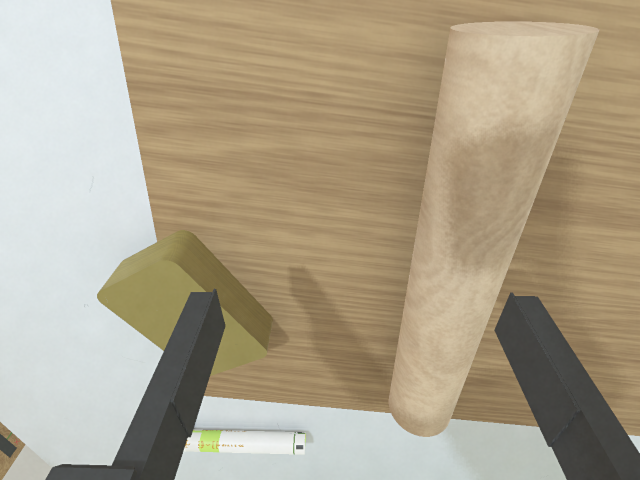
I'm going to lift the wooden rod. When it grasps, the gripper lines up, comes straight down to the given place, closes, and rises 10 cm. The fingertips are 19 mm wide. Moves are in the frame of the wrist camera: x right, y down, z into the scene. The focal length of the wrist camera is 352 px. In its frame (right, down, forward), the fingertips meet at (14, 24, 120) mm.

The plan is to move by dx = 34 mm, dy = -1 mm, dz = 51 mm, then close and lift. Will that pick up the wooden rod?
Yes
